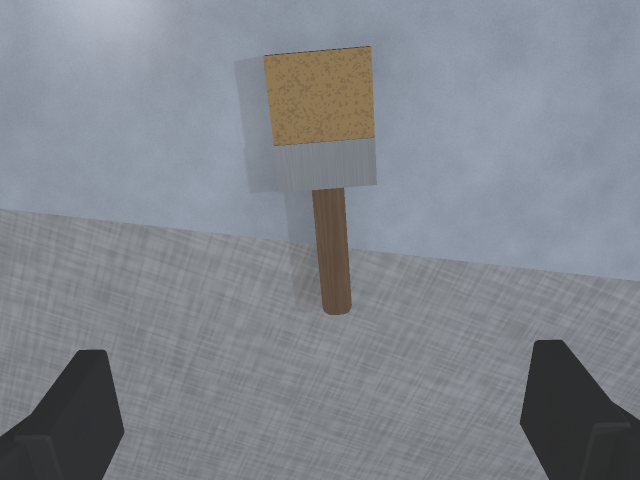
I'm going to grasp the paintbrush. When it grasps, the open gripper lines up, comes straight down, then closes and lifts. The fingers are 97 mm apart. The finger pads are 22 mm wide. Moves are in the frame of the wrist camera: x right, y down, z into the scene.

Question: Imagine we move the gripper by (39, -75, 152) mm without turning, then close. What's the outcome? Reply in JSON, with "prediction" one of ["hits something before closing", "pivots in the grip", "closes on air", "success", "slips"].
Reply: {"prediction": "hits something before closing"}

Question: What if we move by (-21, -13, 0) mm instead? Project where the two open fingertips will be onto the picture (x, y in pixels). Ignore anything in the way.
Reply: (28, 337) and (437, 329)
